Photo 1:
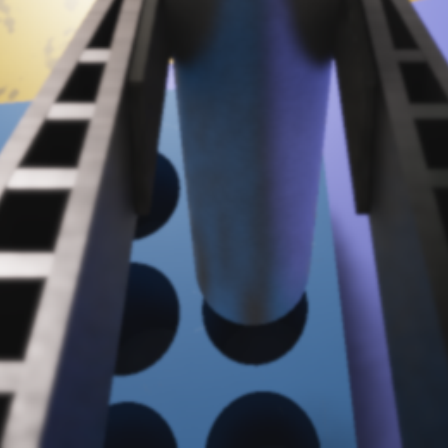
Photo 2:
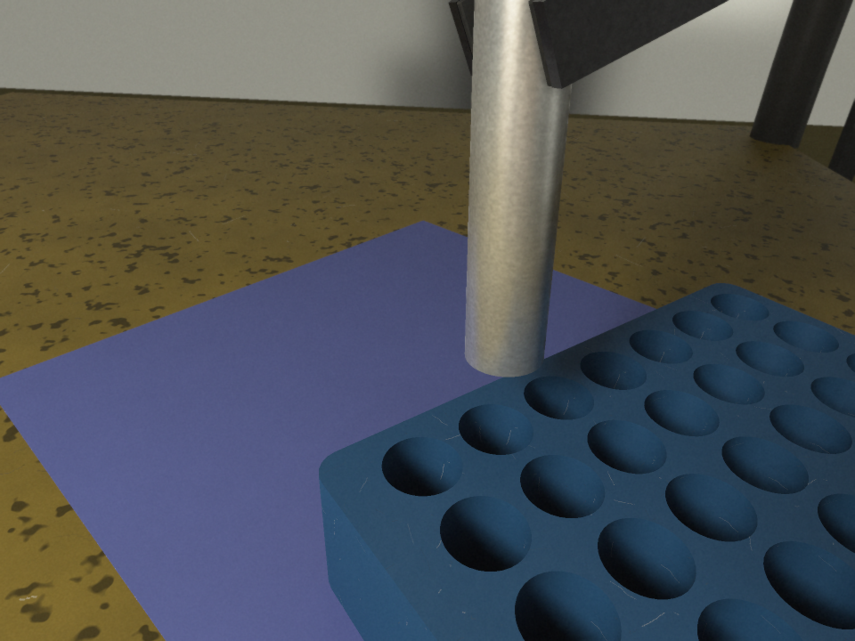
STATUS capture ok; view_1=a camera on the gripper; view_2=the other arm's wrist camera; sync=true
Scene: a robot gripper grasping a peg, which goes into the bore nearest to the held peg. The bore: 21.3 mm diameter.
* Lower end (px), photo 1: (252, 263)
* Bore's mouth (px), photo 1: (254, 306)
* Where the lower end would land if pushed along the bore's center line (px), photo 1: (260, 311)
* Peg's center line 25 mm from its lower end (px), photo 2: (509, 268)

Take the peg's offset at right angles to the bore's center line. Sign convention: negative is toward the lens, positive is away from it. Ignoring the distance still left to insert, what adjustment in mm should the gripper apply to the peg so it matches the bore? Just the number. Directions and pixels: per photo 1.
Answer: 1.0

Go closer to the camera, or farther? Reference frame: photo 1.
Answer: Farther.
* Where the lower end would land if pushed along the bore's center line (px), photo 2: (495, 425)
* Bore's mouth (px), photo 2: (495, 428)
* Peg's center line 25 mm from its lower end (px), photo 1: (252, 202)
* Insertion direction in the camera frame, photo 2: [-0.03, 0.85, 0.52]
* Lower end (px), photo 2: (504, 355)
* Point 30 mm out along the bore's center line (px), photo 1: (244, 245)
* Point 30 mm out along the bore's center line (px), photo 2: (506, 340)

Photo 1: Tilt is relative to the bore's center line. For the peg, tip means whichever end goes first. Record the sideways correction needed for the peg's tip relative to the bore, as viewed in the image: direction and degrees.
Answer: Right, 4°
